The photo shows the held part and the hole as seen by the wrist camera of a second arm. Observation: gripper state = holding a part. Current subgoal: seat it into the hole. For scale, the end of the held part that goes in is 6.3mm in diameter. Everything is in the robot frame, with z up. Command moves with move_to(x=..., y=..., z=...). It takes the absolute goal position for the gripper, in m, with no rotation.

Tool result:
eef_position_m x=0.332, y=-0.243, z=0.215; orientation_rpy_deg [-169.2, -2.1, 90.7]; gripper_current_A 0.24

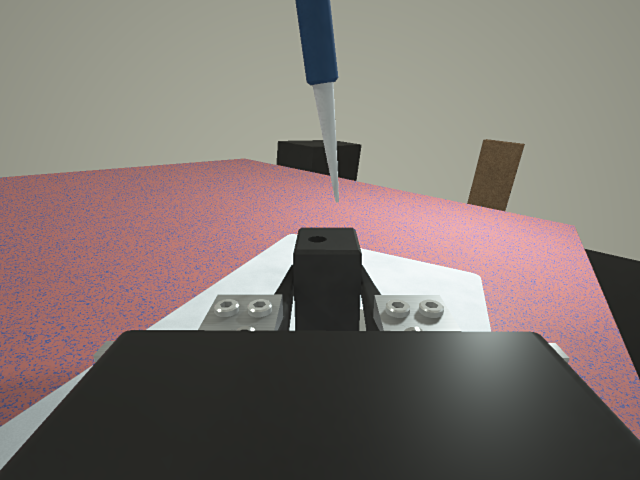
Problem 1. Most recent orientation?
[-169.2, -2.1, 90.7]
